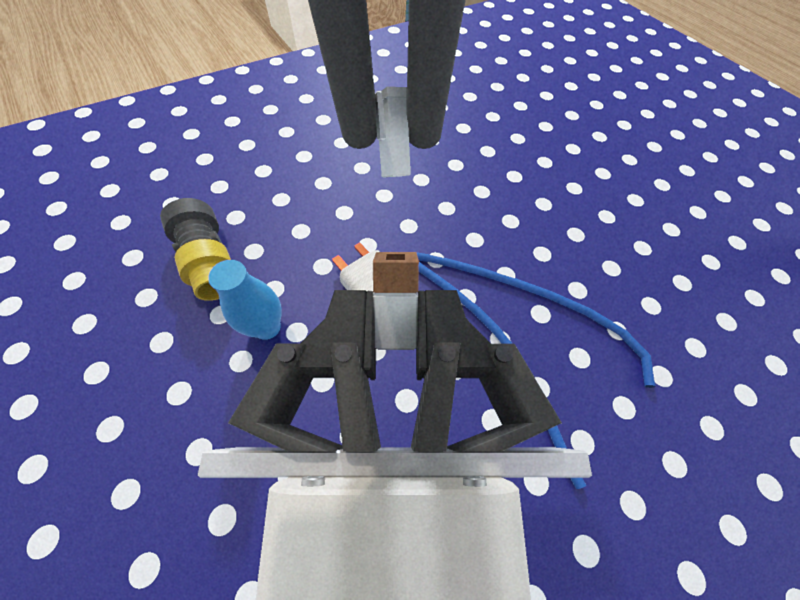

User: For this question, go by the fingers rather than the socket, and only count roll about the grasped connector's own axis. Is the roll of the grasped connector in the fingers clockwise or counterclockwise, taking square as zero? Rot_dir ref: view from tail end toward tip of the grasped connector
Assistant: counterclockwise

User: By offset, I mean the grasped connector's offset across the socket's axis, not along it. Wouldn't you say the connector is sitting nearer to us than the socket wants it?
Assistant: Yes

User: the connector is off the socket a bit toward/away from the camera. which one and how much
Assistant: toward, 5 mm

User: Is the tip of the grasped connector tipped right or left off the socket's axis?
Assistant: right

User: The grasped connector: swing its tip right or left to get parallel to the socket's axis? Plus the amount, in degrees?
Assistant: left, 3.8 degrees

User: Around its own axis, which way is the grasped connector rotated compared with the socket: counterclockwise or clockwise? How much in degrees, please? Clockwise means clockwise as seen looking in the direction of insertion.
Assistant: counterclockwise, 23.2 degrees

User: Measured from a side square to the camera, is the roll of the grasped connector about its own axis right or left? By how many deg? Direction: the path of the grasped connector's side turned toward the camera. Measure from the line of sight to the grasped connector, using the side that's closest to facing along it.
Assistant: right, 22.6 degrees
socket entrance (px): (395, 256)
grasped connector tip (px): (395, 176)
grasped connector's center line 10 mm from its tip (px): (393, 134)
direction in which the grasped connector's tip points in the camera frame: [0.07, 0.94, 0.33]
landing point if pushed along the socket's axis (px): (396, 260)
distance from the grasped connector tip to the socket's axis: 5 mm
